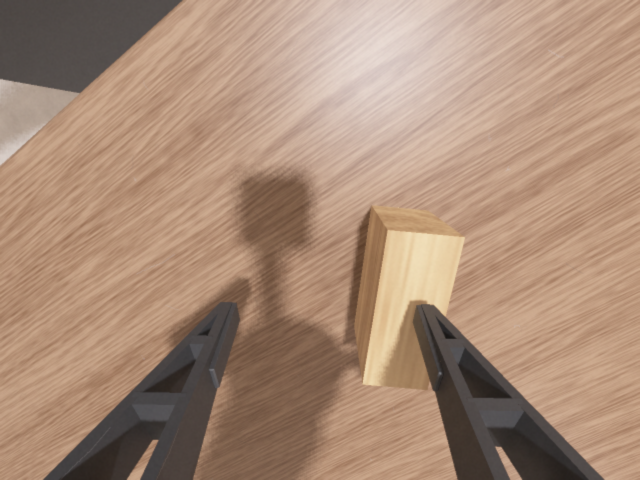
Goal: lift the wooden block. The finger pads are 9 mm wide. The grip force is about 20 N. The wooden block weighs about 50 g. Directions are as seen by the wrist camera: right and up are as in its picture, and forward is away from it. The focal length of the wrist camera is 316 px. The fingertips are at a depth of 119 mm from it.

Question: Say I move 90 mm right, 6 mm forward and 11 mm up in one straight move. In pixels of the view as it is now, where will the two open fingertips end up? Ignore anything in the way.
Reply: [469, 280] and [638, 282]

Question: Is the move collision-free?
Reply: No.

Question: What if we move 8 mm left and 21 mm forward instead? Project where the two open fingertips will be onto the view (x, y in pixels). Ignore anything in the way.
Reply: [233, 300] and [382, 301]

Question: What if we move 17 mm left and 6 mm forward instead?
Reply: [200, 307] and [367, 309]

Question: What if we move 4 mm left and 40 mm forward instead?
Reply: [250, 292] and [381, 293]
